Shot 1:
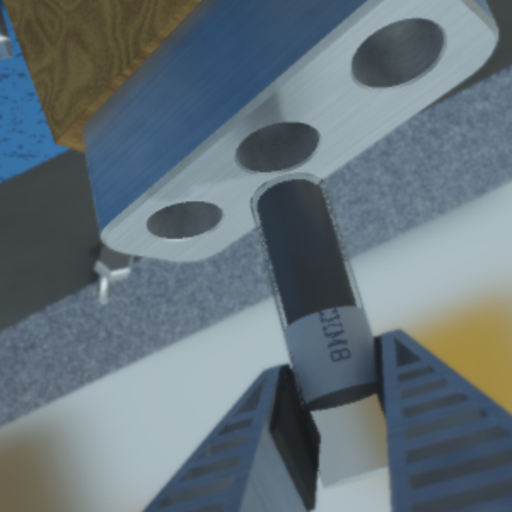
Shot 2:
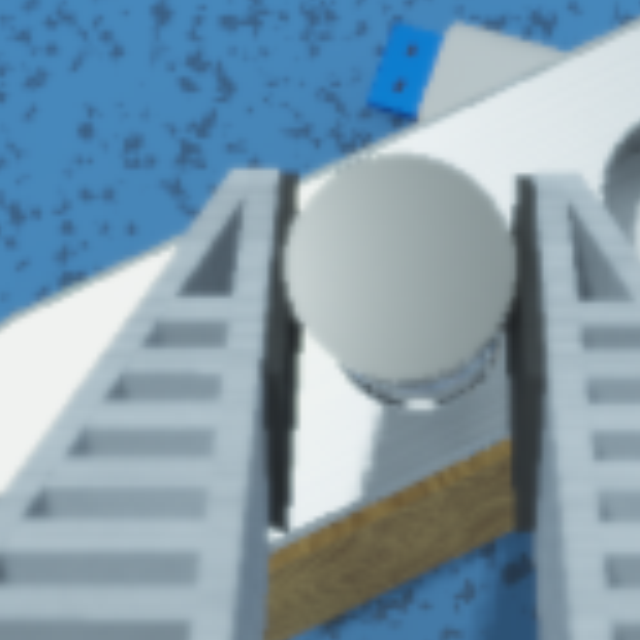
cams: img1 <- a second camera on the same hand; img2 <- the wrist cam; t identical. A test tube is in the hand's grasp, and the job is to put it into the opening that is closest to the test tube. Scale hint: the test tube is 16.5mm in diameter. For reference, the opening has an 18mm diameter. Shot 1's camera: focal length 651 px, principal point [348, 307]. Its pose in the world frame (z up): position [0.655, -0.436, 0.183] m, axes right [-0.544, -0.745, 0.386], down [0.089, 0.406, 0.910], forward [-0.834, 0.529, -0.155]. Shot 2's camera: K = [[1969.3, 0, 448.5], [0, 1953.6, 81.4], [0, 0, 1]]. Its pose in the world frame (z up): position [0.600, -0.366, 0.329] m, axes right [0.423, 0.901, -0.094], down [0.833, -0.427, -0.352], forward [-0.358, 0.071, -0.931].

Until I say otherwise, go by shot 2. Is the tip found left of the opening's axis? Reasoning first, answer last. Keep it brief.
Tip at [419, 321], opening at [416, 322]
Gap along the axis ≈ 10.6 mm
Pushed straight in, it lands at [421, 327]
Its miss has a component of 5.7 px right
Scale that way ≈ 9.41 px/mm
Offset = 5.7 / 9.41 = 0.6 mm
Final answer: No
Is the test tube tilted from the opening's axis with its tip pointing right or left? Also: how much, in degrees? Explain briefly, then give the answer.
Tip at [419, 321]
50 mm back along its center line: [404, 276]
If it were straight, that would be at [401, 276]
The difference has a component of 3.6 px right
At about 13.16 px/mm, that's 3.6 / 13.16 = 0.3 mm
Its back end leans asin(0.3 / 50) = 0° that way
Final answer: 0°
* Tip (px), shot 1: [287, 192]
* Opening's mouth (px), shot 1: [278, 150]
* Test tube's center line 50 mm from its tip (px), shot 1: [353, 426]
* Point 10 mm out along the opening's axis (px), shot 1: [290, 190]
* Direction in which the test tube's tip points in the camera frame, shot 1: [-0.27, -0.91, 0.31]
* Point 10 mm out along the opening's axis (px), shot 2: [413, 316]
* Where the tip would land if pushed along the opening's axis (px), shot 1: [275, 150]
